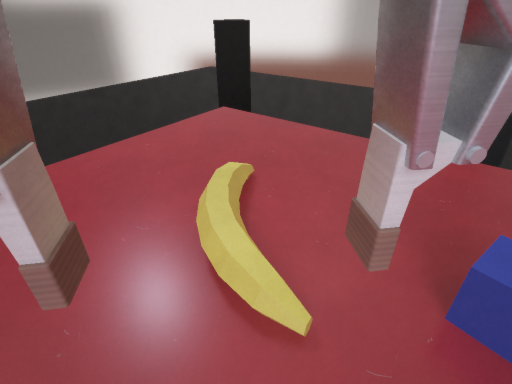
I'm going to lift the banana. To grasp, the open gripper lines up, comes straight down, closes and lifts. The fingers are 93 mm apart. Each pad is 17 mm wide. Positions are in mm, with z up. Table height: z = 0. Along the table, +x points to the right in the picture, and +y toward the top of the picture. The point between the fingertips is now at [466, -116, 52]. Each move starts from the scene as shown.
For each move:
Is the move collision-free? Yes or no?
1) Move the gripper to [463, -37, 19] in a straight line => Yes
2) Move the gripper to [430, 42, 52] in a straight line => Yes
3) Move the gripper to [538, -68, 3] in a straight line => No
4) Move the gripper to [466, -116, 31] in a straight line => Yes
